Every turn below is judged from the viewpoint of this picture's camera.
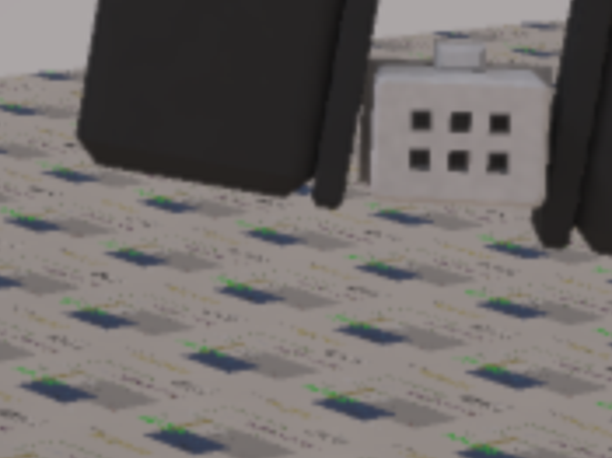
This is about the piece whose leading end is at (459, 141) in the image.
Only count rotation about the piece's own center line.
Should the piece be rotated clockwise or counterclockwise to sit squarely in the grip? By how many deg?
8° clockwise

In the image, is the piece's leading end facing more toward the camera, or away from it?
toward
